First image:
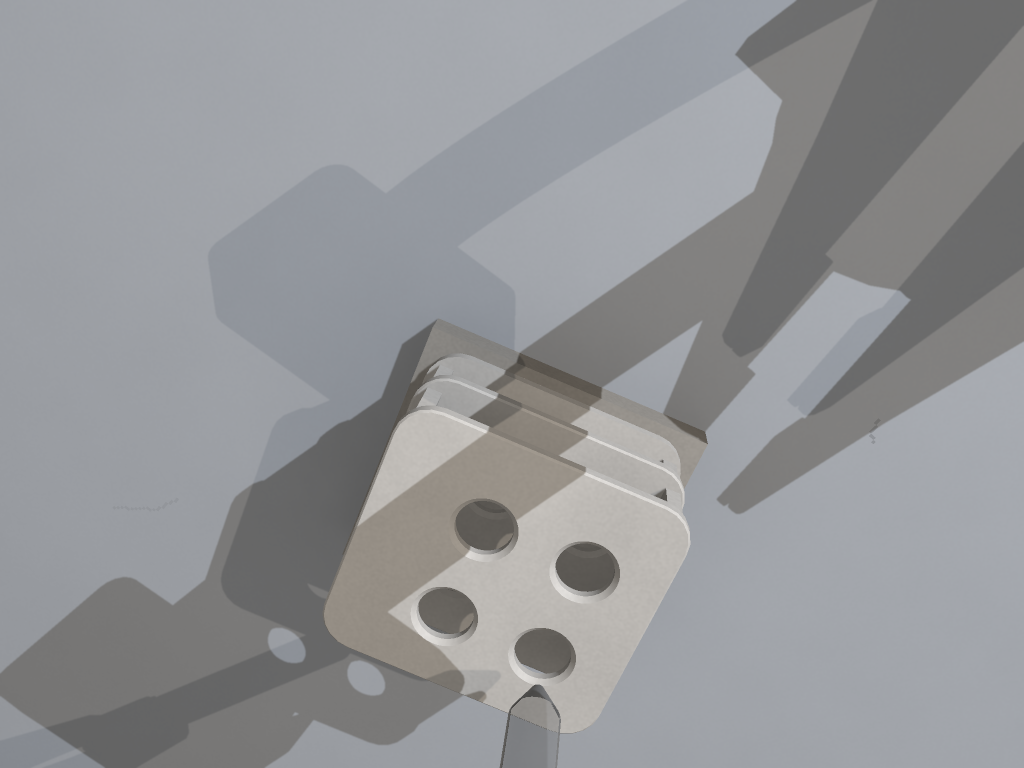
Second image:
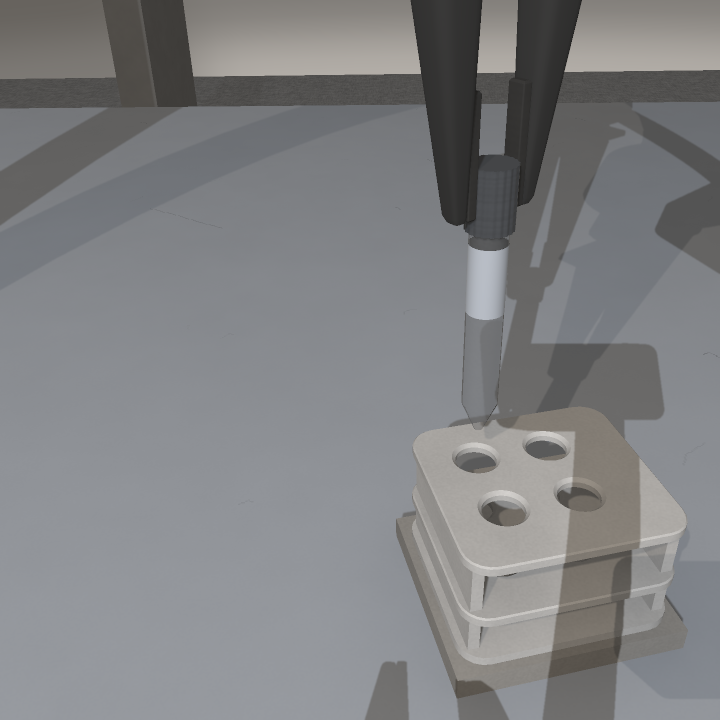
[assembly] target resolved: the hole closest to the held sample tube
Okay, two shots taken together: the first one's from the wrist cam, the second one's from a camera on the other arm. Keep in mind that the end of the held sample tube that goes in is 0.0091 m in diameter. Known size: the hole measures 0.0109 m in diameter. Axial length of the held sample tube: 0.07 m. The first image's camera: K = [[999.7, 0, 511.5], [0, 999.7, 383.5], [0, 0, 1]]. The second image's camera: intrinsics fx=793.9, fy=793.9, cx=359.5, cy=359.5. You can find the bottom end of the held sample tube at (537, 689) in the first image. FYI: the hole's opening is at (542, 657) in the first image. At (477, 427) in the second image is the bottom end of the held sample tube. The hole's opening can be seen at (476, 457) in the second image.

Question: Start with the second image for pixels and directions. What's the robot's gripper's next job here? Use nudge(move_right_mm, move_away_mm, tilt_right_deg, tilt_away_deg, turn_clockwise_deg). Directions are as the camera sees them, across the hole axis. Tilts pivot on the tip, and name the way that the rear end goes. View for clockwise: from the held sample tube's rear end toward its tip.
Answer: nudge(0.0, 0.0, 0, 0, 0)
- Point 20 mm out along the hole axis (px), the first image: (533, 726)
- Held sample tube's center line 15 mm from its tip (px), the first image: (531, 745)
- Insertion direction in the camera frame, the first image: [0.10, -0.33, 0.94]
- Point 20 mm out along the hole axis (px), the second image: (480, 395)
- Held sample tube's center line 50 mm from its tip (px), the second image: (488, 249)
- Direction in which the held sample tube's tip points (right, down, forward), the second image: [0.03, 0.85, 0.53]
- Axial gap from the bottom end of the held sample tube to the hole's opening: 10 mm
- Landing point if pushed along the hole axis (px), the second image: (476, 457)
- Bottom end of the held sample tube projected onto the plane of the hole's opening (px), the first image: (542, 657)
